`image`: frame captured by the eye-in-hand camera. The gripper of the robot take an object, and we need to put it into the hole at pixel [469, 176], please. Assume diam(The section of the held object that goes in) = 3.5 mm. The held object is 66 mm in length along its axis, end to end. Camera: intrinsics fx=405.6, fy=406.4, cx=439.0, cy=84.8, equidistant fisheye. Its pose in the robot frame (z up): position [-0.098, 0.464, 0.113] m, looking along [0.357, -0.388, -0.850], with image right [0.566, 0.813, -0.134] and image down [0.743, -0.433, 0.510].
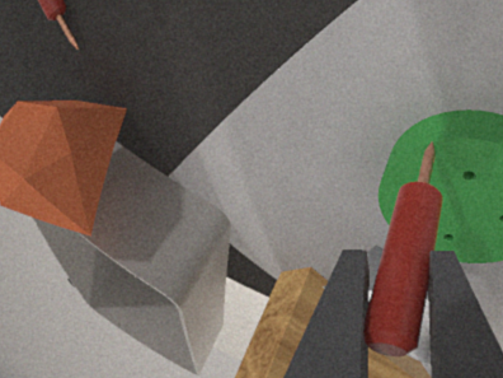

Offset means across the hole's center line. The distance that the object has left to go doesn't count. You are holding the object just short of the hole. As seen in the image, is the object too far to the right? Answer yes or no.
No

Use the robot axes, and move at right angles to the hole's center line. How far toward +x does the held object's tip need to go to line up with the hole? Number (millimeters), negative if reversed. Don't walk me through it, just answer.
18

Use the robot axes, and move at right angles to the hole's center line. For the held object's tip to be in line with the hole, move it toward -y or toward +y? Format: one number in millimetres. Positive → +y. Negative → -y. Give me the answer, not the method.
2

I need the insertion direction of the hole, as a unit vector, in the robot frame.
[0.00, 0.00, -1.00]

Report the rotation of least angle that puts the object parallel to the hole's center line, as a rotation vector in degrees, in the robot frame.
[-1, -2, 0]

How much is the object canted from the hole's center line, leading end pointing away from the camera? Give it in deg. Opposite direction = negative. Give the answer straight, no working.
-2

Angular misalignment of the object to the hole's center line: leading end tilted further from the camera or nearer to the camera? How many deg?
Nearer, 2 deg

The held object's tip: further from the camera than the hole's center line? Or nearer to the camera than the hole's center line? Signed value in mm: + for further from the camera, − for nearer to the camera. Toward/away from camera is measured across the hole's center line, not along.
-12

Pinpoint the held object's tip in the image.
x=432, y=142

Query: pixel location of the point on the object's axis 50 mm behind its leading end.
x=401, y=284

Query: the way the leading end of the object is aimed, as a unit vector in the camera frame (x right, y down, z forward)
[0.13, -0.55, 0.83]

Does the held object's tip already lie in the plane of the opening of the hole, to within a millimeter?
Yes

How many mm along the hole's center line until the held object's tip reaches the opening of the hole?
0 mm

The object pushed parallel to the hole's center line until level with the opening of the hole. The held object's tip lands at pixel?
x=432, y=141
